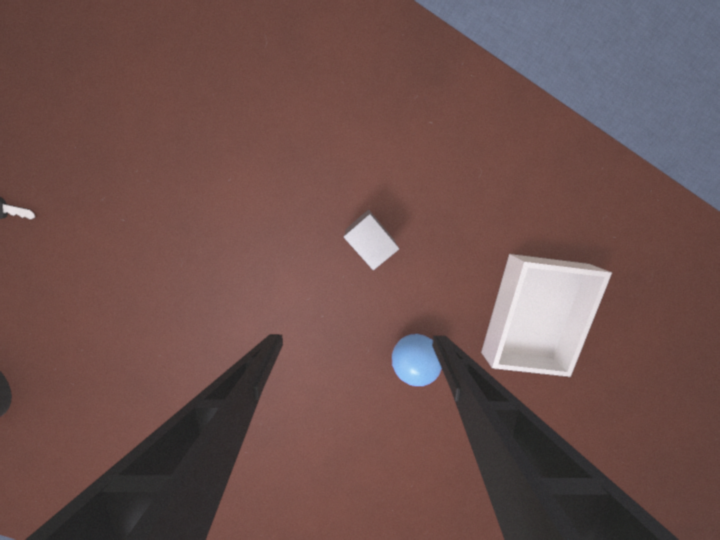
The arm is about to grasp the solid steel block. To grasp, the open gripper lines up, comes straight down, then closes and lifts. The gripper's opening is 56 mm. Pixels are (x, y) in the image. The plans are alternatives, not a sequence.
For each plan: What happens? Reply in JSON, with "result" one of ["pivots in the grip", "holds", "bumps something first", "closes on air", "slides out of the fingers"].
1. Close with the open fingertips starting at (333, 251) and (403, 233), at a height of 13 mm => {"result": "holds"}
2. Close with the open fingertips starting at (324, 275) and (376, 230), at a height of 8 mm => {"result": "bumps something first"}
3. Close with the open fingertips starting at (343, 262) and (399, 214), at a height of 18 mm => {"result": "holds"}
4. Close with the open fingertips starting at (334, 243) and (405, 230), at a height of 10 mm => {"result": "holds"}
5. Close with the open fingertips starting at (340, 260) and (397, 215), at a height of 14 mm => {"result": "holds"}
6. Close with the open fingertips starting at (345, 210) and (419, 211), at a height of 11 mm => {"result": "slides out of the fingers"}
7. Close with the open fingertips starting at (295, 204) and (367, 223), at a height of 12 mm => {"result": "bumps something first"}
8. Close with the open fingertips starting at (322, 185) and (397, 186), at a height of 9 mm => {"result": "closes on air"}
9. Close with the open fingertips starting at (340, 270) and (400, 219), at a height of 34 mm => {"result": "closes on air"}
